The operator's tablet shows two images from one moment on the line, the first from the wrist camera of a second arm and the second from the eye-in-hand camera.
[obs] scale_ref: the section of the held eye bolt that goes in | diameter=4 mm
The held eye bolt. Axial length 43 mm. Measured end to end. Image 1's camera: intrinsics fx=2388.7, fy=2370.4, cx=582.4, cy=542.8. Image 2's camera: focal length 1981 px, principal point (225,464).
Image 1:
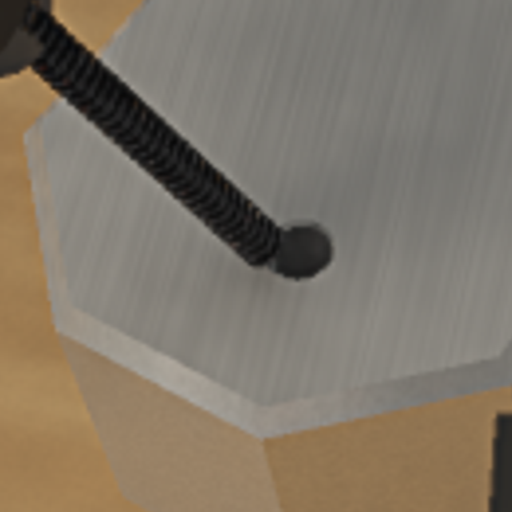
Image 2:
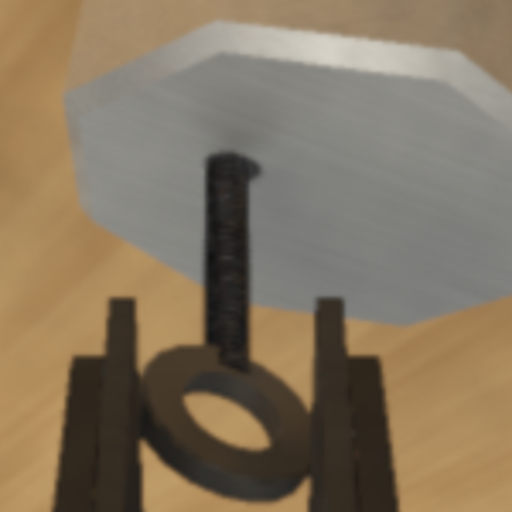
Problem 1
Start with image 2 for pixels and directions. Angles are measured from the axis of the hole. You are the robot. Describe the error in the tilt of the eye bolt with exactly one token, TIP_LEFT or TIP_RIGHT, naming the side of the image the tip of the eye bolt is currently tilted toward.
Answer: TIP_LEFT

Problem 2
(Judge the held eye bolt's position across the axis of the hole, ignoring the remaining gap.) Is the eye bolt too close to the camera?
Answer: Yes.

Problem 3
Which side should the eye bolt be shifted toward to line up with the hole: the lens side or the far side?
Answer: the far side

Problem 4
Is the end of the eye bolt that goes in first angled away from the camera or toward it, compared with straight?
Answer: away

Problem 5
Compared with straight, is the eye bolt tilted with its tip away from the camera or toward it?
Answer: It's tilted with its tip away from the camera.
